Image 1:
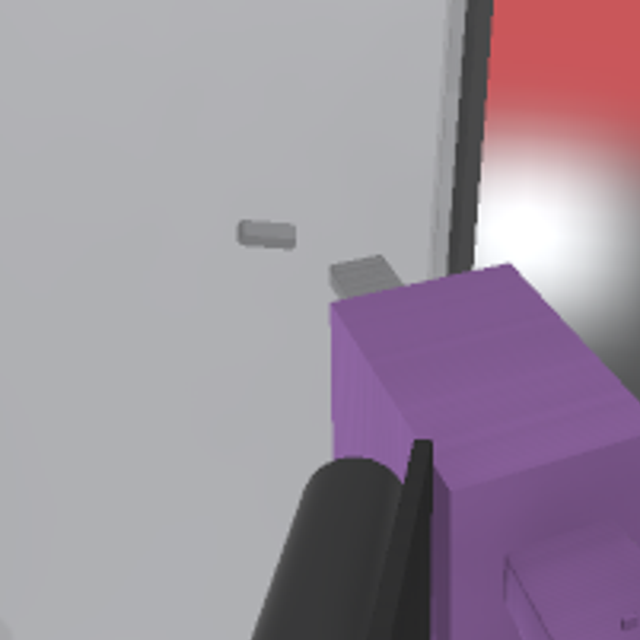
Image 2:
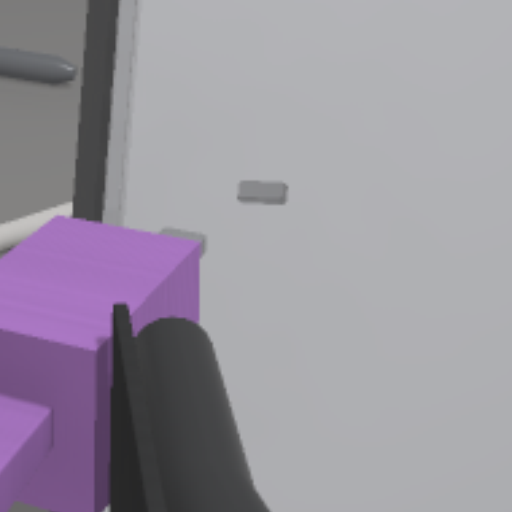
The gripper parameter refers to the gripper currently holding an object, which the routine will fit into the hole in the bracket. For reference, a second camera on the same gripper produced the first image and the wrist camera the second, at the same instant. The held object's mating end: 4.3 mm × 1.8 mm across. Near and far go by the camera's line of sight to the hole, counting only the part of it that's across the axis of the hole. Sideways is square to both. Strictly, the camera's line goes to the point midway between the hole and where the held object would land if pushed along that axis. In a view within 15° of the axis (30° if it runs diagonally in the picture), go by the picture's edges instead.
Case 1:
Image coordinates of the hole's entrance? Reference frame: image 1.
[266, 234]
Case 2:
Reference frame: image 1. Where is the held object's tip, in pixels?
[355, 269]
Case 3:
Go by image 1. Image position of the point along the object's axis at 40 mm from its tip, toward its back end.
[589, 602]
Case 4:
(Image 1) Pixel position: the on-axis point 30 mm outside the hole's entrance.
[155, 454]
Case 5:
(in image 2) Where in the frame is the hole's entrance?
[262, 192]
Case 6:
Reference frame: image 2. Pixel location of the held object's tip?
[185, 239]
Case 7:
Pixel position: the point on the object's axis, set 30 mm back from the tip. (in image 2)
[48, 377]
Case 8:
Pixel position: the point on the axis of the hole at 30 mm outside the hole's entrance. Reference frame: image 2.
[338, 329]
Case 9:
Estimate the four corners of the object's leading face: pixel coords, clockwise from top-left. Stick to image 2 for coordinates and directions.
[163, 226], [207, 234], [207, 252], [163, 243]
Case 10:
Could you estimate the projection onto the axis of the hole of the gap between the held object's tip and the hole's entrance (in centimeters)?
0.8 cm
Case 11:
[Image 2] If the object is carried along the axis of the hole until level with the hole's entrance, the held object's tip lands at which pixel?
[173, 206]
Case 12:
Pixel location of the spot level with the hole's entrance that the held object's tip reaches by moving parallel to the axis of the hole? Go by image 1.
[373, 221]
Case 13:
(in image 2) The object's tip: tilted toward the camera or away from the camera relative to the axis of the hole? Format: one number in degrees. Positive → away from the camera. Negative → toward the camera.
13
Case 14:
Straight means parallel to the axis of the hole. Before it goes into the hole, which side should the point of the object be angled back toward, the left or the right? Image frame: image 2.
It should be angled back toward the left.
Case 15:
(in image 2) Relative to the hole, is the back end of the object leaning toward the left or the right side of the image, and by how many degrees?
Toward the left side, 25 degrees
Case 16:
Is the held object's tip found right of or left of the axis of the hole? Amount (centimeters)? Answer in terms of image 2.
left, 0.9 cm
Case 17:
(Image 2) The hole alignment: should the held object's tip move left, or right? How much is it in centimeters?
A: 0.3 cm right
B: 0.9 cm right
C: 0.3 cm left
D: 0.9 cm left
B
